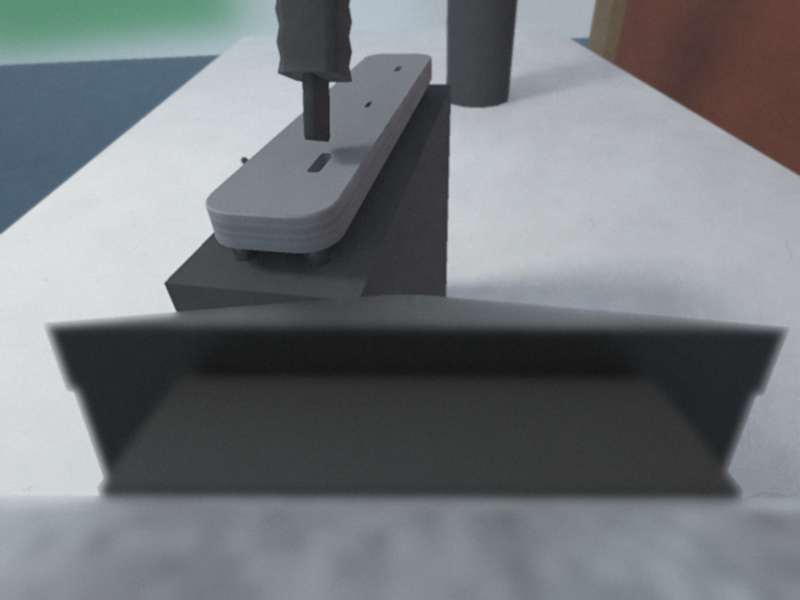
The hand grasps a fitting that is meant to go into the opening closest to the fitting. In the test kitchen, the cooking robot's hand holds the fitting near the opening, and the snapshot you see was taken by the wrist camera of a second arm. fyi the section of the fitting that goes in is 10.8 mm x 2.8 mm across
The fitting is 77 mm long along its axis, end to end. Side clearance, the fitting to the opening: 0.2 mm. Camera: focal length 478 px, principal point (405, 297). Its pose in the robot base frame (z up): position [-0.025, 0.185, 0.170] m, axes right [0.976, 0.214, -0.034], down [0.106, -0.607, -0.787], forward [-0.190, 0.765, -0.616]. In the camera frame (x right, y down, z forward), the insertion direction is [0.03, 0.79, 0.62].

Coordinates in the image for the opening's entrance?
(320, 162)
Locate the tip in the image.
(317, 140)
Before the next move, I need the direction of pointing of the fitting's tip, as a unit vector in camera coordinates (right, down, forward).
[-0.03, 0.96, 0.27]
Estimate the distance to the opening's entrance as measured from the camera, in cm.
11.3 cm
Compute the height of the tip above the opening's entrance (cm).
0.37
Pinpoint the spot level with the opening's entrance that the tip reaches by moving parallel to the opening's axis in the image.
(319, 156)
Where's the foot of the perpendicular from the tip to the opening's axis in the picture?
(318, 146)
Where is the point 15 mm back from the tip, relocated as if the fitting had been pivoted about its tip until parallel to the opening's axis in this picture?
(306, 68)
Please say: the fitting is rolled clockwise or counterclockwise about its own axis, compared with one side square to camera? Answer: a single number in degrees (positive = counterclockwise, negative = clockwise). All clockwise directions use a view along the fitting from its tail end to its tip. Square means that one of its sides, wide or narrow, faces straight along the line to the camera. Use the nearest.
-20.9
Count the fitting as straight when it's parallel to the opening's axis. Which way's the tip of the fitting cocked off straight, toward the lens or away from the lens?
Toward
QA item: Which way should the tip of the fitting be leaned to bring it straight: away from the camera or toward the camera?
The tip should be leaned 21.1° away from the camera.
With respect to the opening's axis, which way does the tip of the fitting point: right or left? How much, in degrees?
7.6° left
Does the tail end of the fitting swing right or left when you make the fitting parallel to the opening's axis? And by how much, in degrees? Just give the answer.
7.6° left
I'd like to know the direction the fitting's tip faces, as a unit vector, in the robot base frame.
[0.02, -0.38, -0.92]
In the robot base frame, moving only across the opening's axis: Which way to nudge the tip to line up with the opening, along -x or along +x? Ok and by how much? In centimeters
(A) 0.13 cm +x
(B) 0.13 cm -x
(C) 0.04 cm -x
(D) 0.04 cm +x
A
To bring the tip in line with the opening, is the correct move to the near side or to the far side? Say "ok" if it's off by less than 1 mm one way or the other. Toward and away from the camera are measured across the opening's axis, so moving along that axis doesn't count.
near side
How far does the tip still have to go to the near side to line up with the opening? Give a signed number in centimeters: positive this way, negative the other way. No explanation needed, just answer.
0.34
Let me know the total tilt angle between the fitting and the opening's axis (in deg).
22.4
